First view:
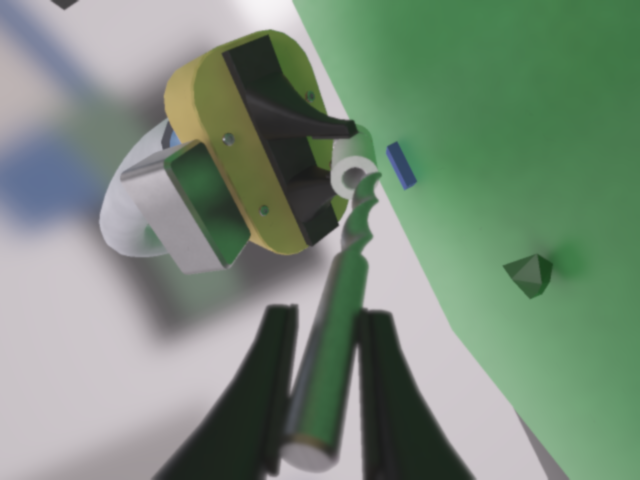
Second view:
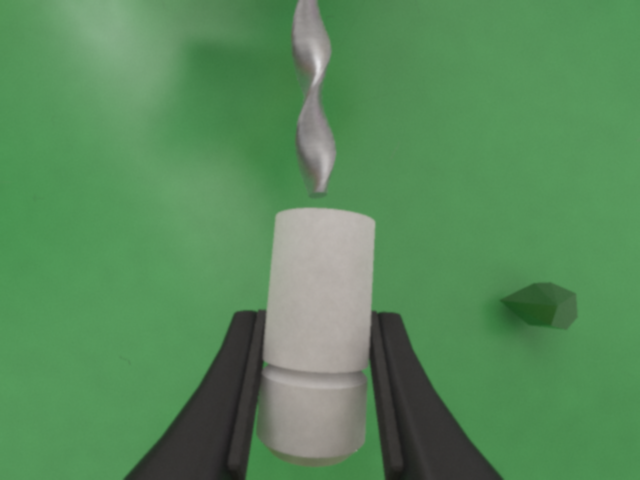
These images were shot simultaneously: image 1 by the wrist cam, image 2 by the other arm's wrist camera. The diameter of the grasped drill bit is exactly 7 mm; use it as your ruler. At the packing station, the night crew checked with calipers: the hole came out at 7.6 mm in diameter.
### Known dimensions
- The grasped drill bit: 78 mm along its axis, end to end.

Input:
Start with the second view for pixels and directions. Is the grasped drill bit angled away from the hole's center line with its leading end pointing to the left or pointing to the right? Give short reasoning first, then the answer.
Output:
Leading end at (317, 195)
30 mm back along its center line: (310, 24)
If it were straight, that would be at (329, 38)
The difference has a component of 19.2 px to the left
At about 5.58 px/mm, that's 19.2 / 5.58 = 3.4 mm
Its tail end leans asin(3.4 / 30) = 7° that way, so its leading end points to the right
=> Right
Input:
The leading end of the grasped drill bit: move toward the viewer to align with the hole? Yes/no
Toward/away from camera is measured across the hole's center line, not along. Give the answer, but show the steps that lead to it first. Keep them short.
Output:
The second view: leading end at (317, 195), hole at (325, 220)
The first view: leading end at (370, 177), hole at (354, 179)
Let g be the gap along the axis, d the offset away from the second view's camera, and s the offset to the right in the second view
s ≈ -1.5 mm
In the second view it looks 4.2 mm out along the axis: 0.98 g - 0.21 d = 4.2
In the first view it looks 4.7 mm across the axis (right is positive): 0.97 d + 0.24 s = 4.7
Solving: g = 5.4 mm, d = 5.2 mm
=> Yes
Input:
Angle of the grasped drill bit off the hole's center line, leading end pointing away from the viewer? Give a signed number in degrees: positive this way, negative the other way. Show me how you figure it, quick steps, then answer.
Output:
Leading end at (317, 195)
30 mm back along its center line: (310, 24)
If it were straight, that would be at (329, 38)
The difference has a component of 15.6 px toward the viewer
At about 4.25 px/mm, that's 15.6 / 4.25 = 3.7 mm
Its tail end leans asin(3.7 / 30) = 7° that way, so its leading end points away from the viewer
=> 7
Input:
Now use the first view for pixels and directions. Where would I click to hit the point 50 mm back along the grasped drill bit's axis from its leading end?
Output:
(345, 287)
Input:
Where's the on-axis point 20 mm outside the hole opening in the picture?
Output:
(356, 212)
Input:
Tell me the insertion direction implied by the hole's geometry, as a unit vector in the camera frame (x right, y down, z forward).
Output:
[0.06, -0.60, 0.80]
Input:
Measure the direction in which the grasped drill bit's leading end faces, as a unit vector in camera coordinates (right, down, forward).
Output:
[0.21, -0.53, 0.82]
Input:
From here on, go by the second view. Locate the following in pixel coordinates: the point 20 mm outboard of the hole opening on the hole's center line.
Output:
(333, 100)
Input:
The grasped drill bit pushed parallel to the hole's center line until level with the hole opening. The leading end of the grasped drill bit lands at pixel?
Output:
(315, 226)
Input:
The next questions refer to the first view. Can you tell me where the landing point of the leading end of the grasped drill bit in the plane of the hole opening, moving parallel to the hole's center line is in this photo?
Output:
(369, 169)
